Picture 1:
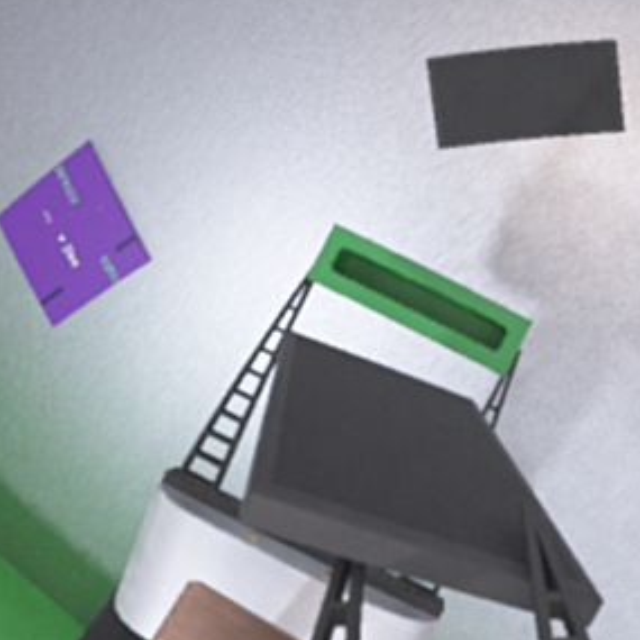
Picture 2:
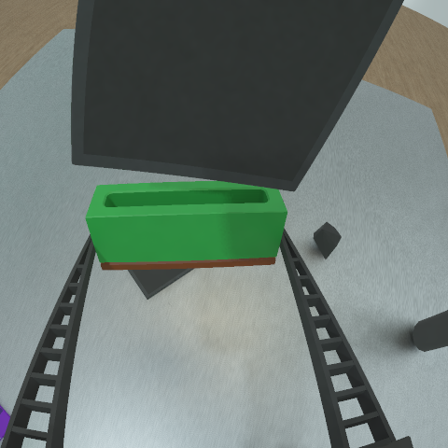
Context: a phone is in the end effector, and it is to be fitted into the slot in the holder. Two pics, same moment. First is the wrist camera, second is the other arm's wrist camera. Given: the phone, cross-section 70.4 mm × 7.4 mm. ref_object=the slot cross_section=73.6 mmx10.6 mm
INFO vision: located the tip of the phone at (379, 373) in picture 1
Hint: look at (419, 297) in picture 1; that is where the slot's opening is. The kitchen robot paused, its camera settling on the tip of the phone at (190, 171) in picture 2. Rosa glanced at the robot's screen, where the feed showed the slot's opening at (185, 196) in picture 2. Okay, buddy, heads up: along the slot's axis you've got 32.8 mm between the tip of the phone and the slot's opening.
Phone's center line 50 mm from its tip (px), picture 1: (391, 417)
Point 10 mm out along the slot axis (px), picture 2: (185, 177)
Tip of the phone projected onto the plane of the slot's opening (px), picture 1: (386, 371)
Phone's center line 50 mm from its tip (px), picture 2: (245, 7)
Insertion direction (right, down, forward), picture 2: [-0.02, 0.75, 0.67]
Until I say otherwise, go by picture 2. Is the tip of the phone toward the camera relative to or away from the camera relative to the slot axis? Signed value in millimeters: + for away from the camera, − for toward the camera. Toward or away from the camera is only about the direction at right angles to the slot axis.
-31.3
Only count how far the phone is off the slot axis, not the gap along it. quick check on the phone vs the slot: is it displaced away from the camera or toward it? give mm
toward the camera, 31.3 mm
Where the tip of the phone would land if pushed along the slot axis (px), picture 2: (192, 247)
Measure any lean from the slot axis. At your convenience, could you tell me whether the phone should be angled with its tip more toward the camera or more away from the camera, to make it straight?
Toward
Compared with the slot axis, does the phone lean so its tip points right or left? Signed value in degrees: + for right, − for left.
-14
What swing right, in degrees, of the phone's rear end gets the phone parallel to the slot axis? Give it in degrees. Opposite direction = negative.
-14
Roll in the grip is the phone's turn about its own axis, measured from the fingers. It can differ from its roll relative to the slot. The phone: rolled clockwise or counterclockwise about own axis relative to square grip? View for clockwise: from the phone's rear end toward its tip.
Clockwise
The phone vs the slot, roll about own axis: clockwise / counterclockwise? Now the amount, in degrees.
Counterclockwise, 4°
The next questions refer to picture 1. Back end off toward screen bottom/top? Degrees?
Toward screen bottom, 14°
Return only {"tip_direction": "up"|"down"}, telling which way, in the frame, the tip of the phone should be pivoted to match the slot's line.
{"tip_direction": "down"}
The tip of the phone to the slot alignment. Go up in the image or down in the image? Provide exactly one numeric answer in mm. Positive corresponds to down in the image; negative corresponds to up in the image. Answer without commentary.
-28.7
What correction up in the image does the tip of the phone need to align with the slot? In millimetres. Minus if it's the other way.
28.7
